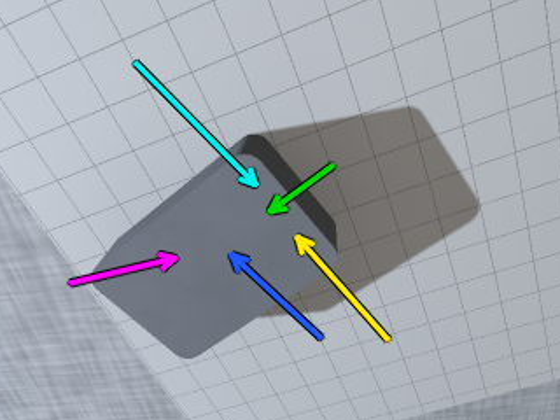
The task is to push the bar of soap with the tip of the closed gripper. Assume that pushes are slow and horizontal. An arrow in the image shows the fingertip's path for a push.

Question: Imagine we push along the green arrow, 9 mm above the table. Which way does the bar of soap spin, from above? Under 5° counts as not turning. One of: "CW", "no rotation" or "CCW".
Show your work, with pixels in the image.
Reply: The push goes from (332, 165) to (270, 211).
In the image, it goes mostly left.
The center of mass is at (218, 253). Projected to the push's height, it's at (220, 249).
The push's line passes through the center of mass.
Pushing left, through the center of mass, slides it with almost no turn.
Answer: no rotation
